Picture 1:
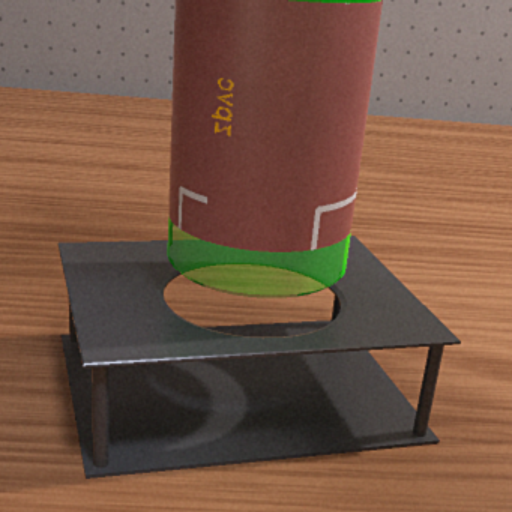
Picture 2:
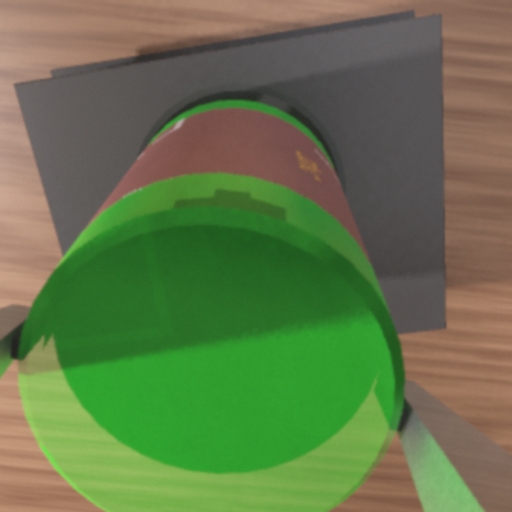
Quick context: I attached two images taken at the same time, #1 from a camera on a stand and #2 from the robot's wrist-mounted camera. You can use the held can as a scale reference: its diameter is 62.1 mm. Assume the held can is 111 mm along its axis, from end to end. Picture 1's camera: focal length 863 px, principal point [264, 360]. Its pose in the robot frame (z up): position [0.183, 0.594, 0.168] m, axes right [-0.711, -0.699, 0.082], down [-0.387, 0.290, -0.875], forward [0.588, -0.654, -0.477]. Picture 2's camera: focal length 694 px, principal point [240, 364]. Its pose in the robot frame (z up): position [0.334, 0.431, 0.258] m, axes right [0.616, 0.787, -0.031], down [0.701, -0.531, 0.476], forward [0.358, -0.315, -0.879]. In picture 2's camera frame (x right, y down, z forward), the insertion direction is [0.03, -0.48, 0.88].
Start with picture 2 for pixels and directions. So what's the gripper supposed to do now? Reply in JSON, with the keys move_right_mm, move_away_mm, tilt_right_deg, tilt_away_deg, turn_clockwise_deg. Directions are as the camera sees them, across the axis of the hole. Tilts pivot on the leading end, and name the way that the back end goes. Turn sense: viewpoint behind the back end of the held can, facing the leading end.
{"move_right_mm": 0.4, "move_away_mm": -0.2, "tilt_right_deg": 0, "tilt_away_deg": 0, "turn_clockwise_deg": 0}
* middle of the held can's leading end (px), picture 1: [256, 263]
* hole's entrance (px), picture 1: [252, 294]
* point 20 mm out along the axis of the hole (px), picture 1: [257, 241]
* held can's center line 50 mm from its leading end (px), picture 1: [268, 118]
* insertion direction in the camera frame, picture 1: [-0.08, 0.88, 0.48]
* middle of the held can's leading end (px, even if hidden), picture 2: [235, 208]
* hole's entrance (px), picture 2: [238, 197]
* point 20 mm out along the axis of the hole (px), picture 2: [236, 216]
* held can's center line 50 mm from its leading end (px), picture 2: [227, 267]
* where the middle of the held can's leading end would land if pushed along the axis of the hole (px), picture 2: [237, 198]
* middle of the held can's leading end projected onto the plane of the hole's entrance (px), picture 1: [254, 294]

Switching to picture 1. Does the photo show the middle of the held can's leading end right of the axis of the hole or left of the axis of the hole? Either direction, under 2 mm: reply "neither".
neither
